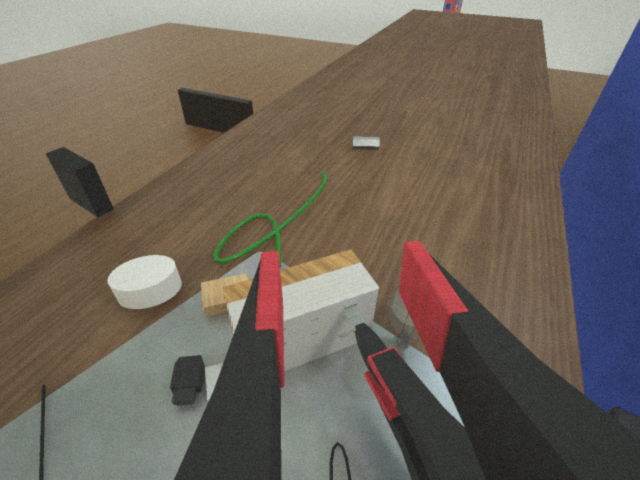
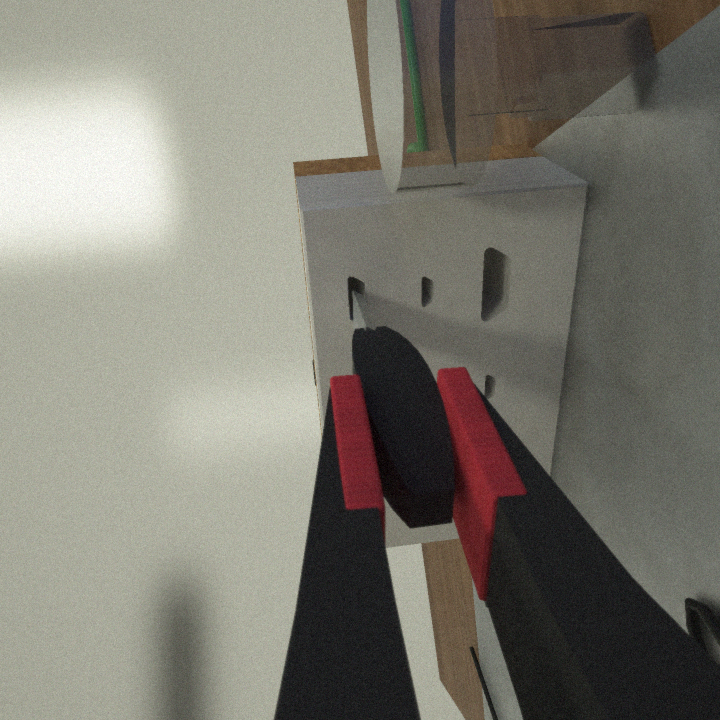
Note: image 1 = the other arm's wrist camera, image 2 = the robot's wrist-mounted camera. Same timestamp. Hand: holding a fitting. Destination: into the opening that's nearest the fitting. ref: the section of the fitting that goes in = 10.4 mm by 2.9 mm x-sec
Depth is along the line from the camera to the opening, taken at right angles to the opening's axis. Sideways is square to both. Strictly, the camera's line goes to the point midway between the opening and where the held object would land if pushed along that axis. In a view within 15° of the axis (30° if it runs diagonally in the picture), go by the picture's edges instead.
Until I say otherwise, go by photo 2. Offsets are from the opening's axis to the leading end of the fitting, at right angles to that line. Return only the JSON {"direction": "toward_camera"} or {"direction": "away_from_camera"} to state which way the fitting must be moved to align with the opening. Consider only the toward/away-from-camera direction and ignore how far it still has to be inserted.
{"direction": "toward_camera"}
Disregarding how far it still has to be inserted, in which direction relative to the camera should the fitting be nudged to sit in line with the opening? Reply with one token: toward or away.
toward
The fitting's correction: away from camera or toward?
Toward the camera.
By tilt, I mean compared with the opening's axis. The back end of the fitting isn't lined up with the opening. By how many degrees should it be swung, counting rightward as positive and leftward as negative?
-2°
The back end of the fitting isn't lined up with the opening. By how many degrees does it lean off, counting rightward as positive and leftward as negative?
+2°
